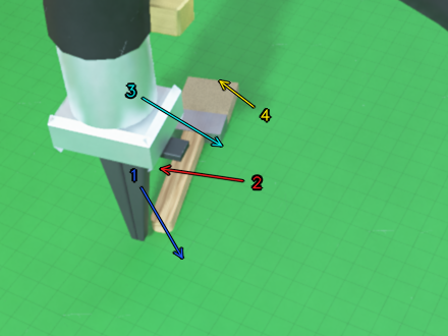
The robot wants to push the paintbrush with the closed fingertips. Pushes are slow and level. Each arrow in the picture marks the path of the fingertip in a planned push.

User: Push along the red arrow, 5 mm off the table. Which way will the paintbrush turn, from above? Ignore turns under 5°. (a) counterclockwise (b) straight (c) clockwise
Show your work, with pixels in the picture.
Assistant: The push goes from (242, 180) to (161, 168).
In the picture, it goes mostly left.
The center of mass is at (194, 135).
The push's line passes below the center of mass.
Pushing left, below the center of mass, turns it clockwise.
Answer: c
